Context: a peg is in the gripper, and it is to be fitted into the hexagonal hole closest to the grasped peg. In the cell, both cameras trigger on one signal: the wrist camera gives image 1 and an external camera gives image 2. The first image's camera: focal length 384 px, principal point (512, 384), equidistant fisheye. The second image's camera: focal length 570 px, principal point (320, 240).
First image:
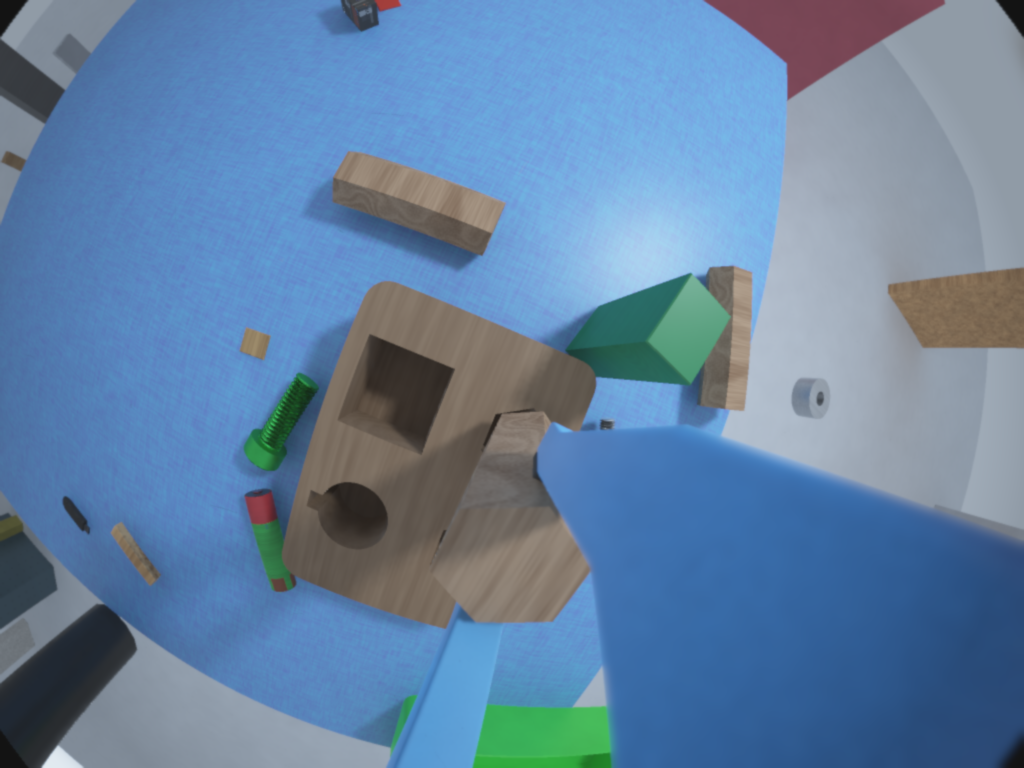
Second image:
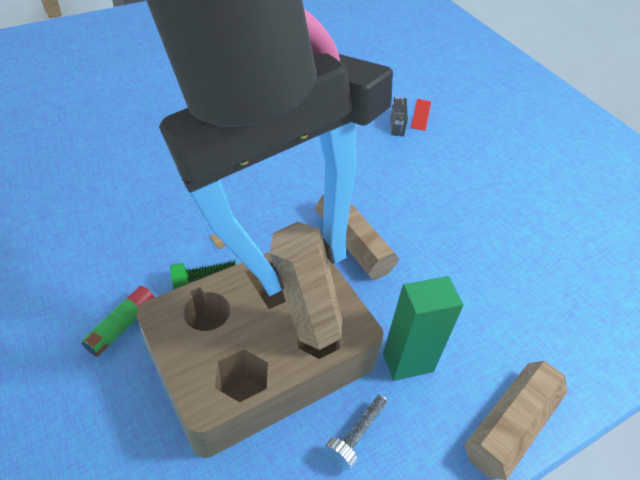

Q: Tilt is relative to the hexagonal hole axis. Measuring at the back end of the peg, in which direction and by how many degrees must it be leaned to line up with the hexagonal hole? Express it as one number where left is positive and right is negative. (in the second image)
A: -14°
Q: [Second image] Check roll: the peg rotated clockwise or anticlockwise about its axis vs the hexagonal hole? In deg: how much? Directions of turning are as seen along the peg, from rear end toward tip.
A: 4 degrees clockwise
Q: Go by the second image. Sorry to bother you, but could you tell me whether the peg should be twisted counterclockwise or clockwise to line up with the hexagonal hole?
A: Counterclockwise
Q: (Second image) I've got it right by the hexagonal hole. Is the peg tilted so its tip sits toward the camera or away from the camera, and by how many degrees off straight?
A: Tip toward the camera, 3°
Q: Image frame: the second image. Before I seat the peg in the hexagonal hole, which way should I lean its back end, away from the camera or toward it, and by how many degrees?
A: Toward the camera, by 3 degrees.
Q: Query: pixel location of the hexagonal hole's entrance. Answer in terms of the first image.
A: (519, 443)
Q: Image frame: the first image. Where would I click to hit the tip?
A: (524, 446)
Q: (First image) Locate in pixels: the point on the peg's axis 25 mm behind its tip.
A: (522, 466)
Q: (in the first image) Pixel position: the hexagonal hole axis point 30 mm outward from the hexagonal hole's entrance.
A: (533, 459)
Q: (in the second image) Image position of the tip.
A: (320, 329)
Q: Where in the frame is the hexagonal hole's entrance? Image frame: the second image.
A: (318, 337)
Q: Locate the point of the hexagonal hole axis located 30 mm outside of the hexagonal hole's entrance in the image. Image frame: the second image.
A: (321, 315)
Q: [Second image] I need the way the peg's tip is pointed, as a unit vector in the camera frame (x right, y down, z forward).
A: [0.17, 0.70, 0.69]
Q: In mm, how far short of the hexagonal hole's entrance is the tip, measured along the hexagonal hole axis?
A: 11.1 mm
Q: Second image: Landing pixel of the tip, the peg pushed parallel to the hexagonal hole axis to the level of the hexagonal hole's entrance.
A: (319, 337)
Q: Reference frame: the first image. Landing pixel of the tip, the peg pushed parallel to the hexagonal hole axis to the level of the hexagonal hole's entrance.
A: (520, 441)
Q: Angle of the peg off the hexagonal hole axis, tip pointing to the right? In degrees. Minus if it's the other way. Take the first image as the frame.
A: 14
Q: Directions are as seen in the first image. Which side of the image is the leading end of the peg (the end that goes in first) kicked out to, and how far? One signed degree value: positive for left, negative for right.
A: -14°
